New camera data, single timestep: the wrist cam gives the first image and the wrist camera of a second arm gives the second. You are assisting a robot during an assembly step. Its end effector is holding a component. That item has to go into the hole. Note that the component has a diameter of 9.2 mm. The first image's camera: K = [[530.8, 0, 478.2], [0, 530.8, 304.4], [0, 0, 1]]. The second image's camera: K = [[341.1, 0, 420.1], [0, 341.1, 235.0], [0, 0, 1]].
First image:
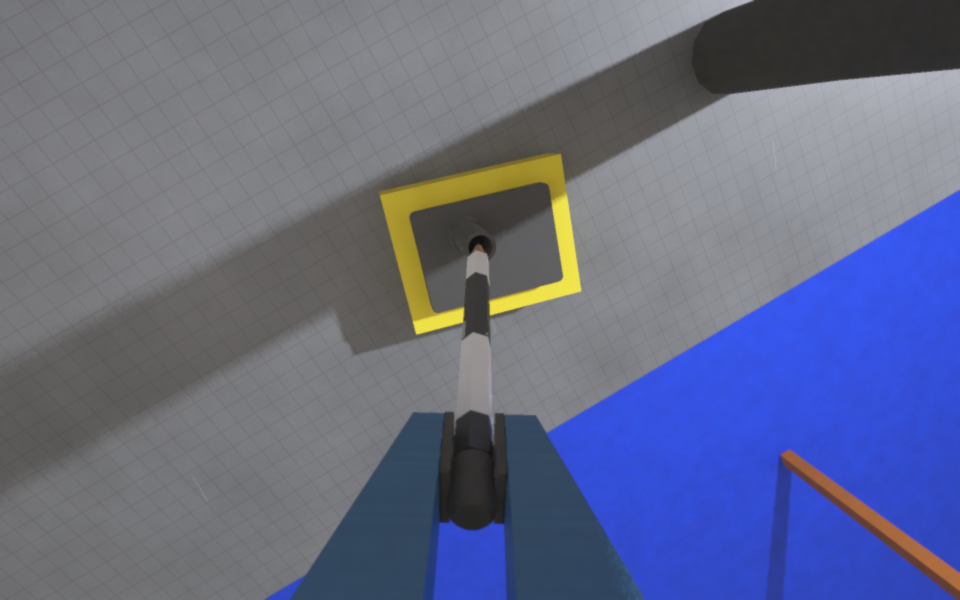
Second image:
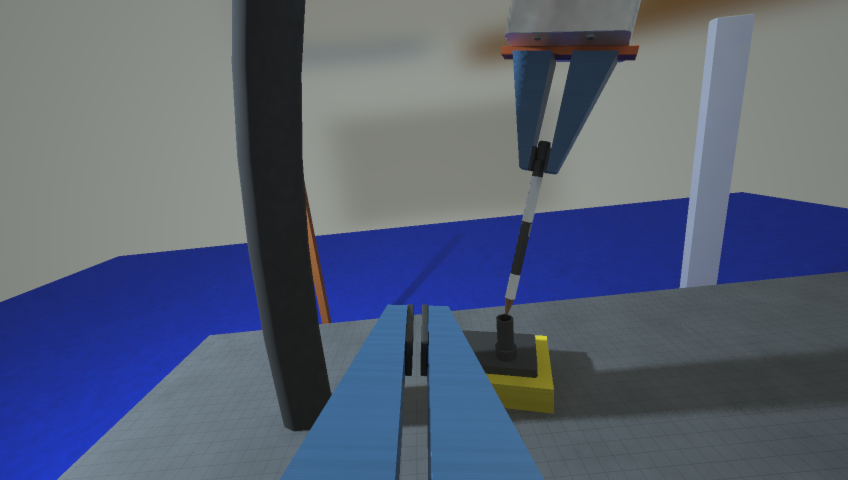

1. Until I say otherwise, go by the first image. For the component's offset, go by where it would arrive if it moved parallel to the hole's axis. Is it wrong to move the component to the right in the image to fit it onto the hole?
No
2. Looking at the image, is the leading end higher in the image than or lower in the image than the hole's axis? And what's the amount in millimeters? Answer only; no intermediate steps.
higher, 1.7 mm
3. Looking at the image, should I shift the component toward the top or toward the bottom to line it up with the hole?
Shift it toward the bottom of the image.
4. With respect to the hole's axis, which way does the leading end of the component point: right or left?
right
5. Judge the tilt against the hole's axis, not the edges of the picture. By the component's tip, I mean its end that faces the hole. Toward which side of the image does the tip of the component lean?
Right
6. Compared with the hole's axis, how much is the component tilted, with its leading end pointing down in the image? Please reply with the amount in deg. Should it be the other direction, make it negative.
-10
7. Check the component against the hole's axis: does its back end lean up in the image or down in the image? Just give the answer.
down
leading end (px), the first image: (478, 243)
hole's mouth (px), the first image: (480, 247)
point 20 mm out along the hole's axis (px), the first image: (490, 256)
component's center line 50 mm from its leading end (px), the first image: (477, 293)
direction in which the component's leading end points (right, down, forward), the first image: [0.01, -0.46, 0.89]
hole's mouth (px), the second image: (504, 318)
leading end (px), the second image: (505, 319)
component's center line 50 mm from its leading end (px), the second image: (517, 262)
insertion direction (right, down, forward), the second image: [0.10, 0.96, 0.27]
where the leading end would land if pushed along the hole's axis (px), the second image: (505, 319)
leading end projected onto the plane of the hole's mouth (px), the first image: (478, 243)
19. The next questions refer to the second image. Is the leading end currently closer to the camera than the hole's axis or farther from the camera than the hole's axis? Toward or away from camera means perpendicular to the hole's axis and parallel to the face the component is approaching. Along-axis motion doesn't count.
closer
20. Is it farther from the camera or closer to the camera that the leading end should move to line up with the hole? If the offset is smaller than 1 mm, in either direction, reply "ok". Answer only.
farther
